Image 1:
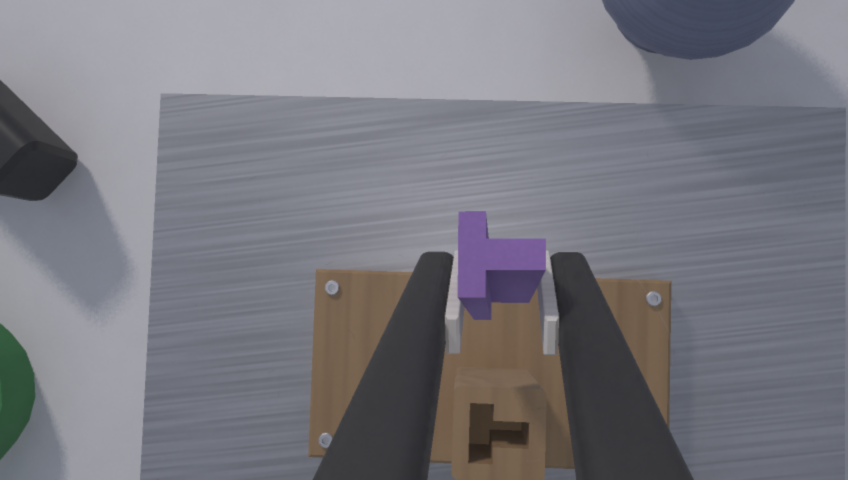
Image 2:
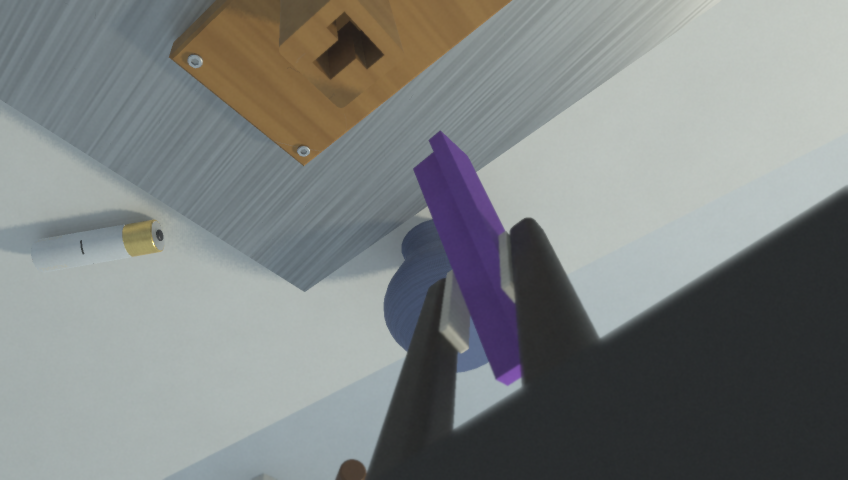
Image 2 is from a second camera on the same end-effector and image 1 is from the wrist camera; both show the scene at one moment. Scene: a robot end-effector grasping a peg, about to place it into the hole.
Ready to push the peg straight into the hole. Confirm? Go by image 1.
No. Swing the peg's tail end 3° right and 6° down in the image, pivoting on its tip. Move the peg 34.1 mm down in the image. Then slide it straight in.
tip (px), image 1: [501, 292]
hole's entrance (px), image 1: [498, 434]
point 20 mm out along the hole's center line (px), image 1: [503, 453]
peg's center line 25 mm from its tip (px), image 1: [501, 282]
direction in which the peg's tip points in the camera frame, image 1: [0.10, 0.16, 0.98]
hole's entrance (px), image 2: [342, 52]
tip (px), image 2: [436, 158]
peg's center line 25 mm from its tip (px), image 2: [464, 222]
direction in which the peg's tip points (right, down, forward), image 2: [-0.25, -0.69, 0.67]
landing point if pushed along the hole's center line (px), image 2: [430, 137]
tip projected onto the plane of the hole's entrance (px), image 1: [499, 292]

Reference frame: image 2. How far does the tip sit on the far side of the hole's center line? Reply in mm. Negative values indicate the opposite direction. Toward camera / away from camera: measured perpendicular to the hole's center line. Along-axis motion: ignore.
+29.5

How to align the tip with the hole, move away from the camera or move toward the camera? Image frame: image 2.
toward
